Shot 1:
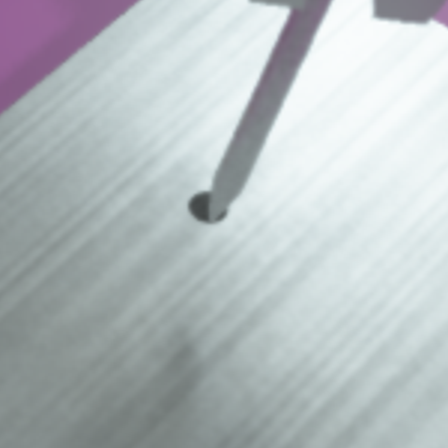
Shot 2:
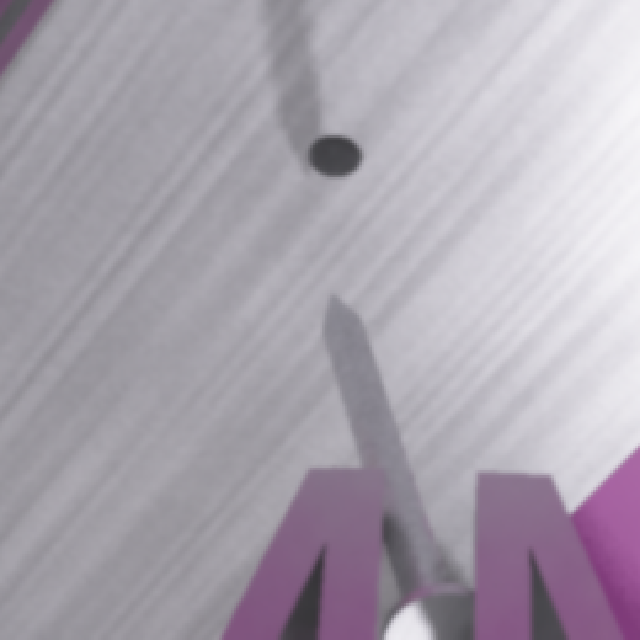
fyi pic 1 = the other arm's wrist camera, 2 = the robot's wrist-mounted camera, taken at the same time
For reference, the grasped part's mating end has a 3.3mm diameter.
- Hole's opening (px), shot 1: (208, 207)
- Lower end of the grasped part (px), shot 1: (210, 220)
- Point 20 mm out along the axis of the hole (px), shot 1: (229, 80)
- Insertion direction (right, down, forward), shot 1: [0.01, 0.65, 0.76]
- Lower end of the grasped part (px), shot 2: (332, 296)
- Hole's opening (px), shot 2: (335, 156)
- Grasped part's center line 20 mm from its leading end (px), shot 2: (377, 438)
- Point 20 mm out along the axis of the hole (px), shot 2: (318, 331)
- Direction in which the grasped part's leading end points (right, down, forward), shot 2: [-0.22, -0.39, 0.90]
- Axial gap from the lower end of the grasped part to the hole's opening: 7.6 mm
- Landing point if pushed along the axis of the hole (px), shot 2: (338, 232)
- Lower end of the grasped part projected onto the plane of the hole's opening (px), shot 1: (203, 266)

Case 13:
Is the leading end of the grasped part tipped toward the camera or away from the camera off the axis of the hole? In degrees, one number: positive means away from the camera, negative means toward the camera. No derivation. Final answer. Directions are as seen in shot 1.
-12

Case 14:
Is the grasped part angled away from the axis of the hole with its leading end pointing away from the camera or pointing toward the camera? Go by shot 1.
Toward

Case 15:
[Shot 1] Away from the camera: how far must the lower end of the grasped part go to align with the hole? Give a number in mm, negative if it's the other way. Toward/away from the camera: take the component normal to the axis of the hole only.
8.0

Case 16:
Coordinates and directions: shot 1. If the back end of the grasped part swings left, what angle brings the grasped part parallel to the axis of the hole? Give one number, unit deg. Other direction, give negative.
12

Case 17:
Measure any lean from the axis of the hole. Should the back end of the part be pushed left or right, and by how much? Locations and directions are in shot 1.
Left, 12°
